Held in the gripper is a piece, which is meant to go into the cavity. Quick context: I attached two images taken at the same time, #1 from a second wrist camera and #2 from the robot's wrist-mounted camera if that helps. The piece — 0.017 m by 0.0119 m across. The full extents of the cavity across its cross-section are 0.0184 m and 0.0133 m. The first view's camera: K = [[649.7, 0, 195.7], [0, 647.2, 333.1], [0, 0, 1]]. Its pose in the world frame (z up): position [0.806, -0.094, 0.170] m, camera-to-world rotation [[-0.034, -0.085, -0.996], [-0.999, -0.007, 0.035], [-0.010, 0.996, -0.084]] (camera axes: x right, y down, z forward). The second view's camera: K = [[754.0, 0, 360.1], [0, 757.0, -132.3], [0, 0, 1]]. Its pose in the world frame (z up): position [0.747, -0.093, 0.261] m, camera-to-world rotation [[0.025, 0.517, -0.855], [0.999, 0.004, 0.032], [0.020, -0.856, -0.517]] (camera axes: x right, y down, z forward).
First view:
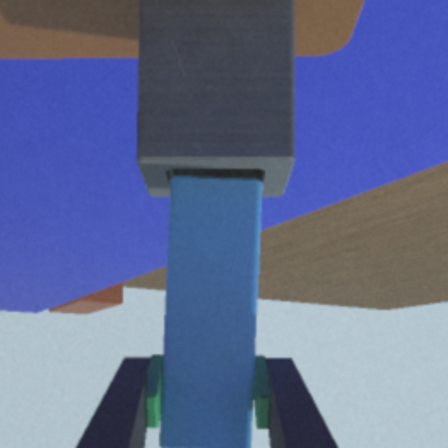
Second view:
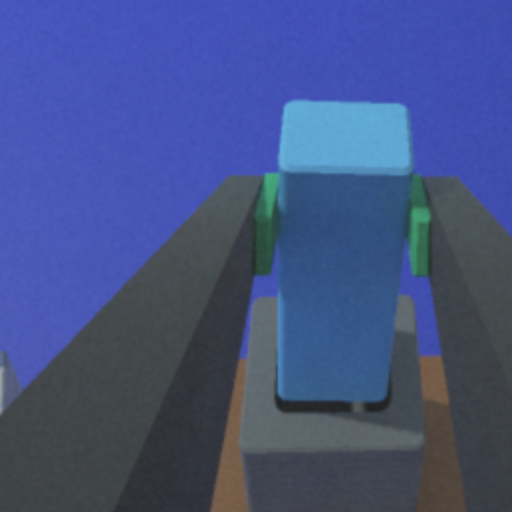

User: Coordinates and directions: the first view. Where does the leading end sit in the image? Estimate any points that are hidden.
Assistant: (216, 184)

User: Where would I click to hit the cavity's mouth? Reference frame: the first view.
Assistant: (215, 180)

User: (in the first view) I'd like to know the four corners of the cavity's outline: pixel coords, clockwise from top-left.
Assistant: (164, 168), (266, 168), (261, 190), (170, 190)

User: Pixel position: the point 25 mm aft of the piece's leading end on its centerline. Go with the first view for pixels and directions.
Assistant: (210, 313)

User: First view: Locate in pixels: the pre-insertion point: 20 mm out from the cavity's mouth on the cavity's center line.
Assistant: (214, 282)

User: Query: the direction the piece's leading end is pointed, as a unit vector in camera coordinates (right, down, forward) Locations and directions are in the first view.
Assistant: [0.04, -1.00, 0.02]

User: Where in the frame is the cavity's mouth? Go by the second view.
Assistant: (333, 366)

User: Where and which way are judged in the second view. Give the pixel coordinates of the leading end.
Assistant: (332, 362)

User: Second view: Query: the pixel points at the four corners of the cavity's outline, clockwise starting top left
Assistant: (278, 324), (388, 322), (393, 411), (273, 414)

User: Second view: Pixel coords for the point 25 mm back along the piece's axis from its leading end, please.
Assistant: (339, 261)

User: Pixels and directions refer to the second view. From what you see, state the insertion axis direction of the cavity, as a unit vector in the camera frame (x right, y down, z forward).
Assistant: [-0.02, 0.86, 0.52]

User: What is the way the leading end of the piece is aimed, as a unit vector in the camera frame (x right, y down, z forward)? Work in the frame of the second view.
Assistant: [-0.05, 0.89, 0.46]

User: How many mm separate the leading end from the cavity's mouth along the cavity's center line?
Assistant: 1 mm

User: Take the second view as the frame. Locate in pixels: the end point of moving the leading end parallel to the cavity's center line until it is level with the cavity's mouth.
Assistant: (332, 364)

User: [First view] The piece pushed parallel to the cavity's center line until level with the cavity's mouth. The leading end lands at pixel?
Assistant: (216, 180)

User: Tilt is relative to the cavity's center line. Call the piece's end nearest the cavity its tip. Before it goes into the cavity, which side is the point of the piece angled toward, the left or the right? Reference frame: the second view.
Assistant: It's angled toward the left.

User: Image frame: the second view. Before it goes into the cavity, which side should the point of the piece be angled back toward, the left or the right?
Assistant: It should be angled back toward the right.

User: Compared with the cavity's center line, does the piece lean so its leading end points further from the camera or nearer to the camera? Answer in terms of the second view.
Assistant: Nearer

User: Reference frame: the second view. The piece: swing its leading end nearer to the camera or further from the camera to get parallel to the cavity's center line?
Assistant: Further

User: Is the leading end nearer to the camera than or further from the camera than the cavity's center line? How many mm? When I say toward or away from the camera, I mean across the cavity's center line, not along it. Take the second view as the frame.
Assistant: 0 mm

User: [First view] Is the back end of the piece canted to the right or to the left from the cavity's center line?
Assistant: Left

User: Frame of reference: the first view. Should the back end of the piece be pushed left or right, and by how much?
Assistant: Right, 2°
